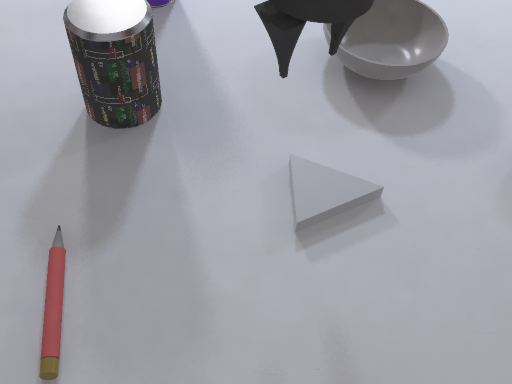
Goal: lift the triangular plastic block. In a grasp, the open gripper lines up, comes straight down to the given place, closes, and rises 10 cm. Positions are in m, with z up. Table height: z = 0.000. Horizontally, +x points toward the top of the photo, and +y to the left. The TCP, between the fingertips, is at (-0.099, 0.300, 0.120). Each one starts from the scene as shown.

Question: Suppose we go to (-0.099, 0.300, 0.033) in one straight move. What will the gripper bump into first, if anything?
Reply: Nothing

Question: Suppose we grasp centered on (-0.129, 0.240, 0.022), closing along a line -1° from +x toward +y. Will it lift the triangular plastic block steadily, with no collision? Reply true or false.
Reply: false

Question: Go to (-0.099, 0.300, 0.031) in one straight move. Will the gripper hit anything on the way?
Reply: No.
